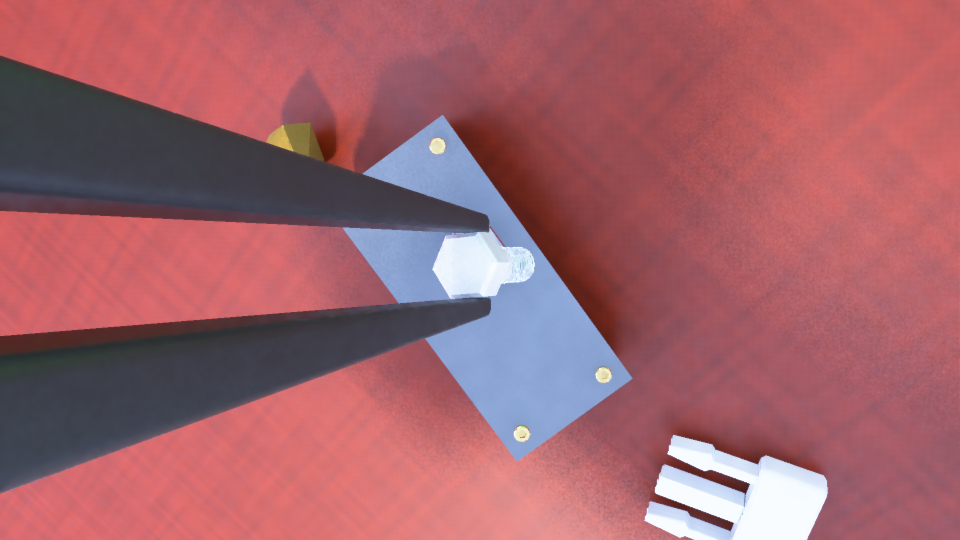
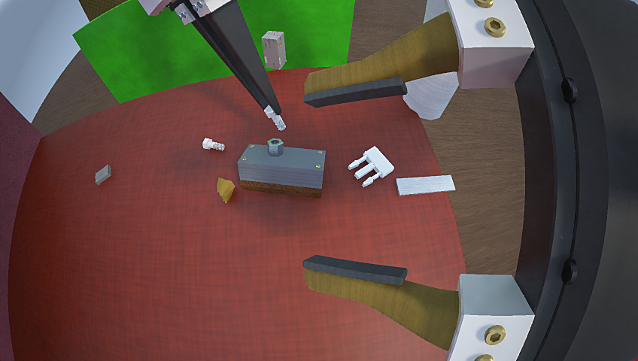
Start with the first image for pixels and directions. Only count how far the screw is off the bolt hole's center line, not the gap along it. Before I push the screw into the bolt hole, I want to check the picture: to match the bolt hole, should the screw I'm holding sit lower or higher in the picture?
higher

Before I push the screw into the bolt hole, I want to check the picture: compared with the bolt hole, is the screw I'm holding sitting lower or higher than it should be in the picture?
lower

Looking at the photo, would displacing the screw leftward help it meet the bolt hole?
Yes

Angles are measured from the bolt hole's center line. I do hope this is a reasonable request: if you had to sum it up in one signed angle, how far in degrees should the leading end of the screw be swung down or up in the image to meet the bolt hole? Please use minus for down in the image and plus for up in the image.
+4°

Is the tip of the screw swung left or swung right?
It's swung right.

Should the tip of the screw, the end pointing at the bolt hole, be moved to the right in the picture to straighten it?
No

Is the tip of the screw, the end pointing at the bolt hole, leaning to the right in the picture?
Yes
